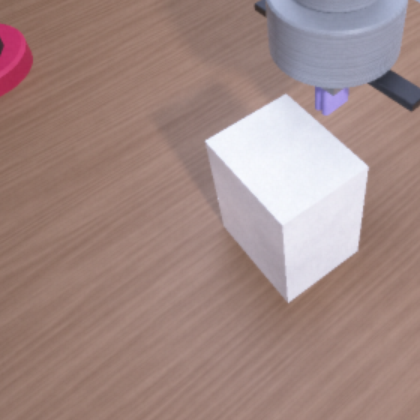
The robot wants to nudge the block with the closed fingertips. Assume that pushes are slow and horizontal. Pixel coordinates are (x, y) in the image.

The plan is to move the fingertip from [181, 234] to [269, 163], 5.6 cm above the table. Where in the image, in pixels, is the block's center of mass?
[287, 200]

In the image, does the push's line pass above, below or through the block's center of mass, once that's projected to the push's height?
Above it

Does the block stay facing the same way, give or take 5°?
No
